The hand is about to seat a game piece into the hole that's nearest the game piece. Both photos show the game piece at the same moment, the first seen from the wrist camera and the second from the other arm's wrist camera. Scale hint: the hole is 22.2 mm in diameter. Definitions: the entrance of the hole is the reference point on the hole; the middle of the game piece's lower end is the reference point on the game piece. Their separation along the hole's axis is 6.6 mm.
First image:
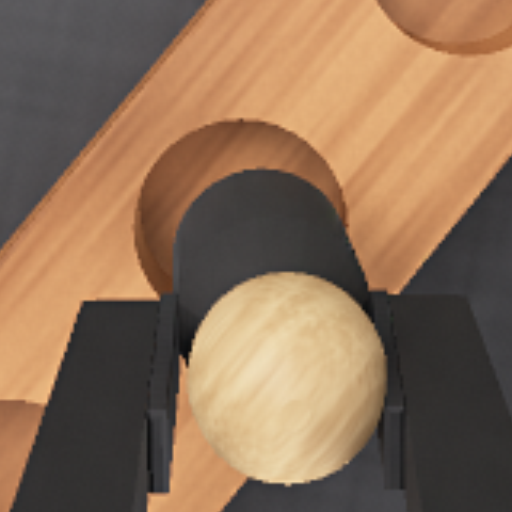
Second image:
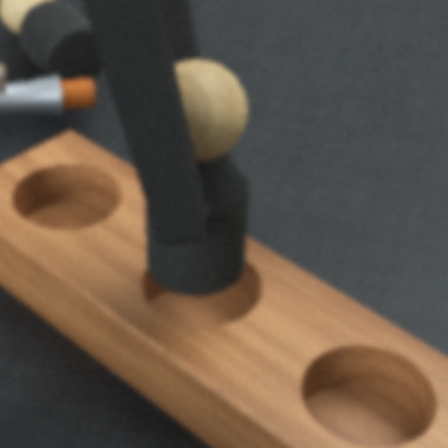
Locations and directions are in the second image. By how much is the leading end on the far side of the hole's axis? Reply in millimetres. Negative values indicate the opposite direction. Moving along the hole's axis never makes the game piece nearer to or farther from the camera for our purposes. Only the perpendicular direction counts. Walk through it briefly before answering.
The second image: leading end at [196, 263], hole at [201, 284]
The first image: leading end at [260, 255], hole at [240, 226]
Let g be the gap along the axis, d the offset away from the second image's camera, and s the offset to the right in the second image
s ≈ -1.3 mm
In the second image it looks 3.6 mm out along the axis: 0.74 g + 0.67 d = 3.6
In the first image it looks 1.9 mm across the axis (right is positive): -1.0 d - 0.01 s = 1.9
Solving: g = 6.6 mm, d = -1.9 mm
Final answer: -1.9
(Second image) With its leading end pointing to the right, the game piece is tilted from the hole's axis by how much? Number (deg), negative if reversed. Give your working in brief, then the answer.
Leading end at [196, 263]
30 mm back along its center line: [196, 125]
If it were straight, that would be at [203, 120]
The difference has a component of 6.7 px to the left
At about 6.35 px/mm, that's 6.7 / 6.35 = 1.1 mm
Its tail end leans asin(1.1 / 30) = 2° that way, so its leading end points to the right
Final answer: 2
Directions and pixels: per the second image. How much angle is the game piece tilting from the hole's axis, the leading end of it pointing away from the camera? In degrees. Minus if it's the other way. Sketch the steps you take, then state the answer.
If it were straight, the game piece would be seen about 49° from end-on
It's seen about 46° from end-on
Its tail end leans 49 - 46 = 3° nearer to the camera, so its leading end points further from the camera
Final answer: 3
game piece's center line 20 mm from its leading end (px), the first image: [275, 322]
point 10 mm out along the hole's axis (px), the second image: [204, 242]
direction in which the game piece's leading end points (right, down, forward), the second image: [0.00, 0.75, 0.66]
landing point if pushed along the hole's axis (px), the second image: [194, 290]
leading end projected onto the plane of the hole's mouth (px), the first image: [259, 238]
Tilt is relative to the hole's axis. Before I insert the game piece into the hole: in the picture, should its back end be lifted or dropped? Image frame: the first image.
Lifted
